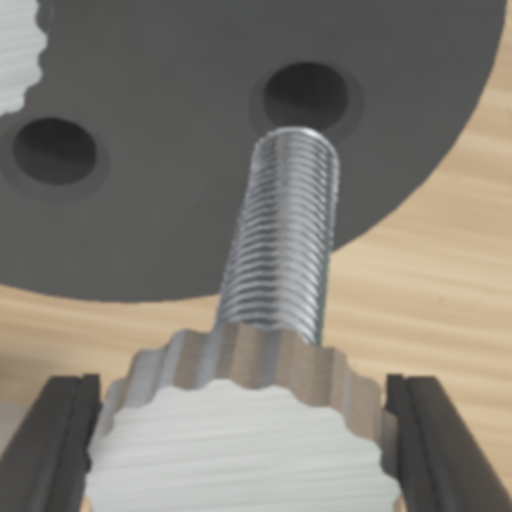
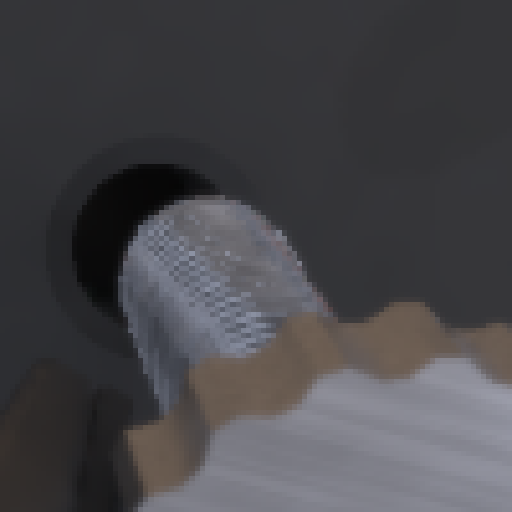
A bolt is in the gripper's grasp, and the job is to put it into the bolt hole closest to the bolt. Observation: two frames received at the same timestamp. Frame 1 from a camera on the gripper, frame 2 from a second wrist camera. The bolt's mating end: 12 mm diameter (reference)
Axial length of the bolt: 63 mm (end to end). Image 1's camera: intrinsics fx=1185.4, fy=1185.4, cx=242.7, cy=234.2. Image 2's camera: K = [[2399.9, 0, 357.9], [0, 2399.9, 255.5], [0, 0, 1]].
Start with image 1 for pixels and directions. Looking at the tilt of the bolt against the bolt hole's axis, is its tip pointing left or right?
right
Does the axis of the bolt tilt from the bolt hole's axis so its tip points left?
no
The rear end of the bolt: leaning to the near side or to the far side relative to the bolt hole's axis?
near side
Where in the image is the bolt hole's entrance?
[306, 106]
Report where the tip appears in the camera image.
[295, 164]
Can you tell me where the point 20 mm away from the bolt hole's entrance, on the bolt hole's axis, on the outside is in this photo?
[315, 196]
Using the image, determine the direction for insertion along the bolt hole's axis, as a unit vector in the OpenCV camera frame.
[-0.02, -0.66, 0.75]
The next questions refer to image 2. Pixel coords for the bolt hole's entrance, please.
[159, 249]
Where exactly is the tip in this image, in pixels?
[205, 277]
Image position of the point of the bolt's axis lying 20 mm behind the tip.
[252, 368]
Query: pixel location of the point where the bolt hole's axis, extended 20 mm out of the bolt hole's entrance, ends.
[185, 270]
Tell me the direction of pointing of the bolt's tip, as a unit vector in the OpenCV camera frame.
[-0.20, -0.26, 0.94]
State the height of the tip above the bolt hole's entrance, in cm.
1.30
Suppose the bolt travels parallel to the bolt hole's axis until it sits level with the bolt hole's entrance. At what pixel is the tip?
[186, 263]
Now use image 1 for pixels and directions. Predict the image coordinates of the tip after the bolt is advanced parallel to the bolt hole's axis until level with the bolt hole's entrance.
[290, 107]
